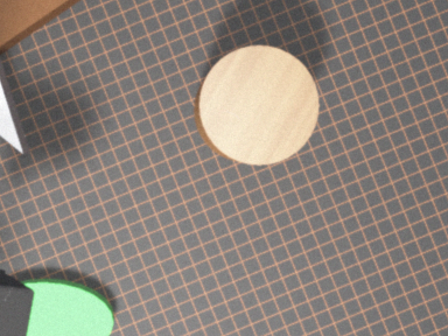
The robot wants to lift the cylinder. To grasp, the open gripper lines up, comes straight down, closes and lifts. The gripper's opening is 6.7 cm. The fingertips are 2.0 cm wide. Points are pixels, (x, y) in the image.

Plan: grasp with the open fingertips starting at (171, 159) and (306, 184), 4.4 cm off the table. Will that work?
No.
